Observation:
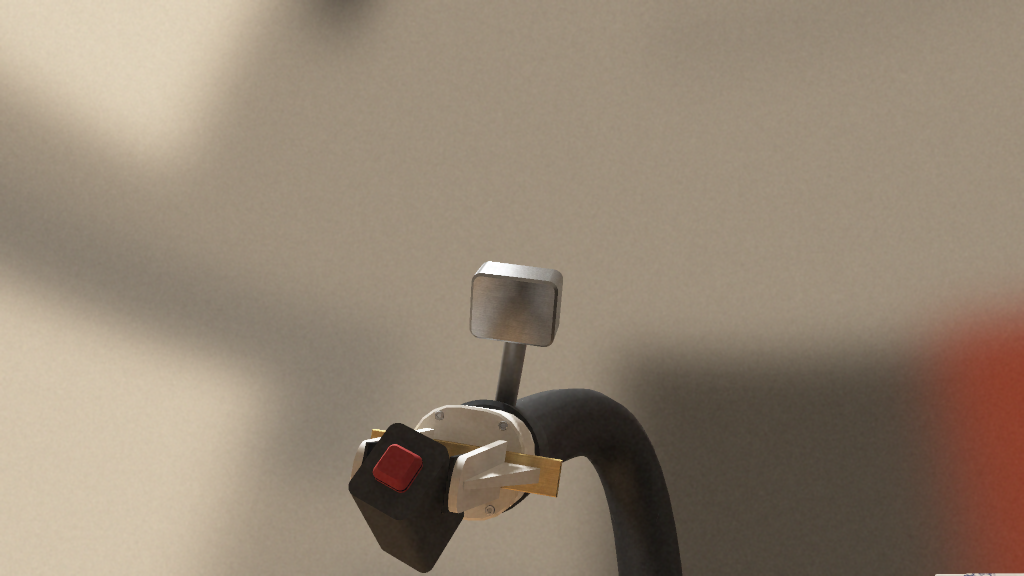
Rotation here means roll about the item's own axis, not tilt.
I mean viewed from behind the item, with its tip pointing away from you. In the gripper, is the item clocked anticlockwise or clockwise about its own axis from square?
anticlockwise

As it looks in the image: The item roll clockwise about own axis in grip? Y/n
yes
